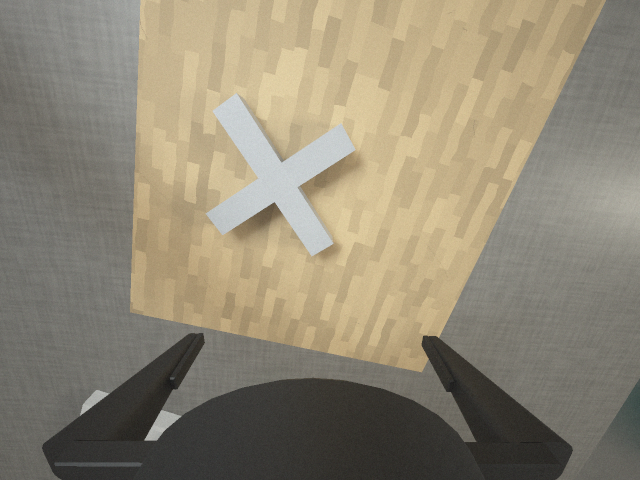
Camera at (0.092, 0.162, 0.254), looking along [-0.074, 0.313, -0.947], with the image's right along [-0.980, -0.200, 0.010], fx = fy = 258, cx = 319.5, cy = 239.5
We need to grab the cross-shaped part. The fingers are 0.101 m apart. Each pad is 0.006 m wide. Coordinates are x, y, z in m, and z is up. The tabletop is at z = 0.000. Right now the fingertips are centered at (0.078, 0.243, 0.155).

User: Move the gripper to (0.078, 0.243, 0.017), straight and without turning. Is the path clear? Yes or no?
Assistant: Yes

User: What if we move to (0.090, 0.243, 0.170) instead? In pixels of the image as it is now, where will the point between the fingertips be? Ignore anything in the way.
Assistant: (283, 358)

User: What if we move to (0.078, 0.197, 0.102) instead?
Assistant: (329, 217)

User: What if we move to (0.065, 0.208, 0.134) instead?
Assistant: (352, 259)

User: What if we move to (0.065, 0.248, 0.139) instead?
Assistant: (335, 330)

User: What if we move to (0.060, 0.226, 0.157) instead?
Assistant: (359, 317)

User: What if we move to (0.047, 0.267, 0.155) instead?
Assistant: (363, 387)

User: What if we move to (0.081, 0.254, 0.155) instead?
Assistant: (303, 356)

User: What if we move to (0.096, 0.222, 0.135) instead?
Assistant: (285, 273)
